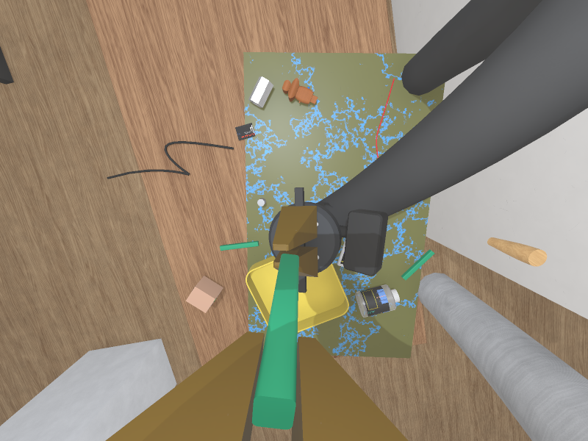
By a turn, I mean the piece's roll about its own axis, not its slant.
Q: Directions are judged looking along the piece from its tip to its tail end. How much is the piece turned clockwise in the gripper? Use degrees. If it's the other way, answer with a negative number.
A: -0.7
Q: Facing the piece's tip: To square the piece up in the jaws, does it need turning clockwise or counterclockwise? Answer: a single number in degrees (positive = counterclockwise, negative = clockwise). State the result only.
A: -0.7
